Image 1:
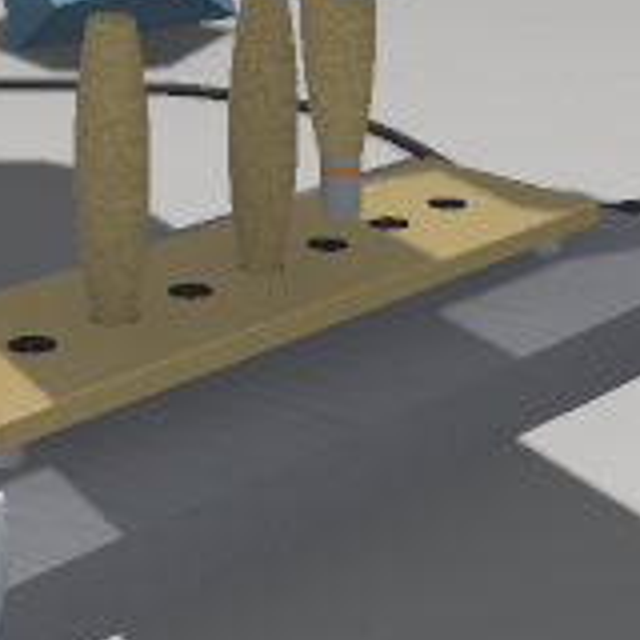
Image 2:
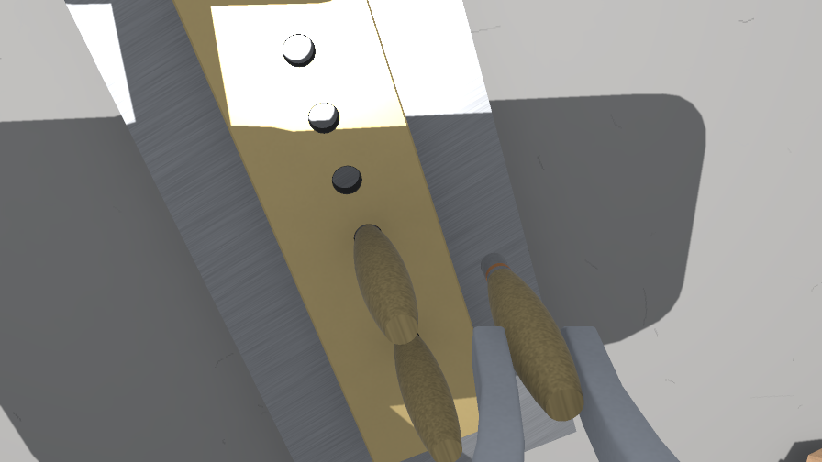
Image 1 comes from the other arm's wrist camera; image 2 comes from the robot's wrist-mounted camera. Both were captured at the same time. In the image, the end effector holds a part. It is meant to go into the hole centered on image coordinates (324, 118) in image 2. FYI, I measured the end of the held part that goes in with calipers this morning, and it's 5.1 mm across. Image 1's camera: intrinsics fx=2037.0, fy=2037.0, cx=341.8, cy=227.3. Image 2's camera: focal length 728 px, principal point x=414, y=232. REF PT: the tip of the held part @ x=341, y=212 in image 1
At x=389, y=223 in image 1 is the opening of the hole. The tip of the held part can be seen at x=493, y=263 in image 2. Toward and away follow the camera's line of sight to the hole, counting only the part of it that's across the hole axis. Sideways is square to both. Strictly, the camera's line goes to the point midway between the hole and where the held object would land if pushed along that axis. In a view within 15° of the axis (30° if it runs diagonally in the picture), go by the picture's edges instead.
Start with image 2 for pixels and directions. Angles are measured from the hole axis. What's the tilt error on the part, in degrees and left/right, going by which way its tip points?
4.1° right
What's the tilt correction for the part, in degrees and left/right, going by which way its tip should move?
4.1° left
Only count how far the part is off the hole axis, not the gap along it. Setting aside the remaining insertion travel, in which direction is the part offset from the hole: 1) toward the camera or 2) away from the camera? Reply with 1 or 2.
2
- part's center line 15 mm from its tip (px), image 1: x=339, y=93
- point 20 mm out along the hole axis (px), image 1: x=393, y=89
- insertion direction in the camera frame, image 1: [-0.02, 0.95, 0.31]
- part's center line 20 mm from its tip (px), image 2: x=518, y=313
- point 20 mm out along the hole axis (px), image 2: x=334, y=146
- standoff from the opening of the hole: 14.4 mm
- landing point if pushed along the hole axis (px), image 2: x=473, y=235
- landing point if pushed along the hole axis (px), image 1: x=339, y=321
